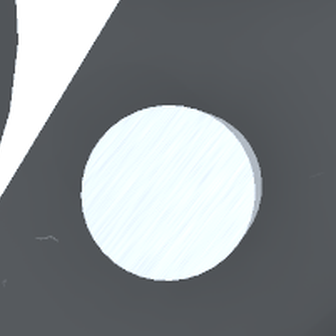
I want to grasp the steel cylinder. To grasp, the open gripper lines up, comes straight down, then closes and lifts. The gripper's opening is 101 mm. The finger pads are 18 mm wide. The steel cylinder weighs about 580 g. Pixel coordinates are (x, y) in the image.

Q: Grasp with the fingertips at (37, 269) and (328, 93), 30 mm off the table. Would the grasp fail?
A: No.
